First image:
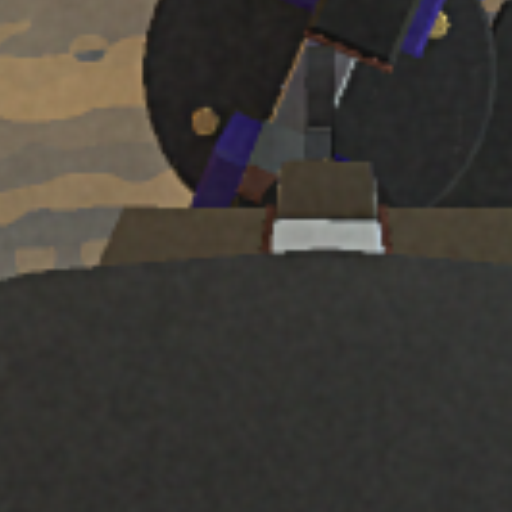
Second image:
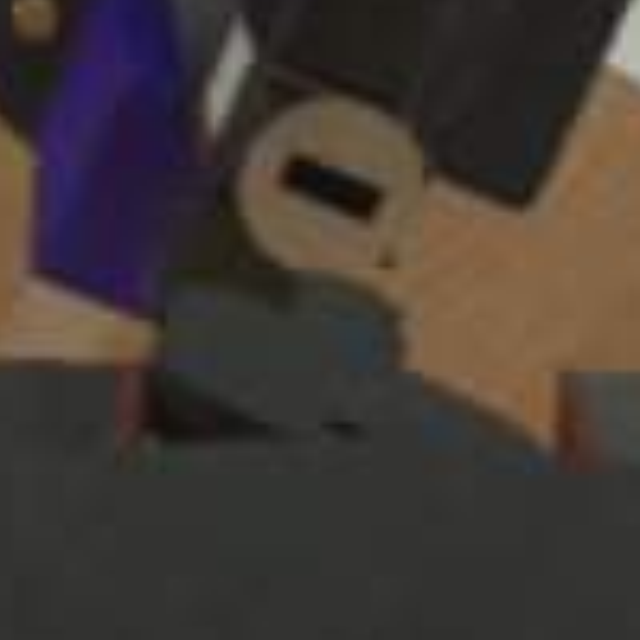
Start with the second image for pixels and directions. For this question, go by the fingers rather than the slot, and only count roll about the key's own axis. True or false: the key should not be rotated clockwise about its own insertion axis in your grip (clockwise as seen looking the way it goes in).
True
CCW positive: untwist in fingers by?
+23°
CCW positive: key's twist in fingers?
-23°
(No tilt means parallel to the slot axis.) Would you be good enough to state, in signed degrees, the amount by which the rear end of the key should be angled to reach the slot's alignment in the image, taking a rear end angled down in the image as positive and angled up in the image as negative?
+3°
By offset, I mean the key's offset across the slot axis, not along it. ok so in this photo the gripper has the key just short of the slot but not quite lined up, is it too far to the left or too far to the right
too far to the left
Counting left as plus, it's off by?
1 mm
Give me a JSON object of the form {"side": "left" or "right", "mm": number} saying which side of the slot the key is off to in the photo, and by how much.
{"side": "left", "mm": 1}
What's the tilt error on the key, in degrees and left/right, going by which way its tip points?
6° right
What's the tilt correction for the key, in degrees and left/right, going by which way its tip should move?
6° left
